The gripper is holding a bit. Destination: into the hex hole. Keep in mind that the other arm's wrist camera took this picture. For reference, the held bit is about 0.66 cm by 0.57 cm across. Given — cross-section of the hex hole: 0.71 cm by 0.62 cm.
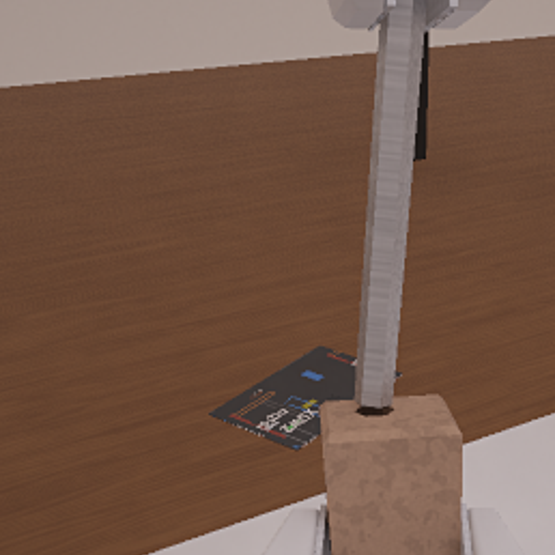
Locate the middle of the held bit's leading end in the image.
(373, 404)

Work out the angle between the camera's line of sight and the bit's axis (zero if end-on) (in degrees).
75

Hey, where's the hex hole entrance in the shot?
(374, 410)

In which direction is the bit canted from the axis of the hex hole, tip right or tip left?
left

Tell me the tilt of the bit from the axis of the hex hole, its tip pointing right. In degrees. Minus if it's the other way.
-7

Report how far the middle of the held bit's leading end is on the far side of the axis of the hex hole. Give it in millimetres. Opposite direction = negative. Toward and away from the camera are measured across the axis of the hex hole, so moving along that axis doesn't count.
+1

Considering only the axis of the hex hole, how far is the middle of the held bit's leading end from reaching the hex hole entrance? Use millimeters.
1 mm

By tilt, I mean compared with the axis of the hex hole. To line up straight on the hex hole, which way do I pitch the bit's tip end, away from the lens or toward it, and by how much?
Away from the lens, 4°

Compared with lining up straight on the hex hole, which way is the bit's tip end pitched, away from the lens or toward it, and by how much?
Toward the lens, 4°

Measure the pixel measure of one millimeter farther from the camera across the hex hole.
1.9

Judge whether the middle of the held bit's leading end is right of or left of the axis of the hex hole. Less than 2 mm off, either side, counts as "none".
none

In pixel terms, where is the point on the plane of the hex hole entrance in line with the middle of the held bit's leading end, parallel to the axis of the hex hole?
(373, 407)

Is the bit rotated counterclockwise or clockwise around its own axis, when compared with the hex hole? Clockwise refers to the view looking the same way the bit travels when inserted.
clockwise

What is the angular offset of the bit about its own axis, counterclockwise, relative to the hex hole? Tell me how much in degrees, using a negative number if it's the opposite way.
-14

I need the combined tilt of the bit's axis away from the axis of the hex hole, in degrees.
8

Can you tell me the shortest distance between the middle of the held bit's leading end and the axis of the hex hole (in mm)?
2
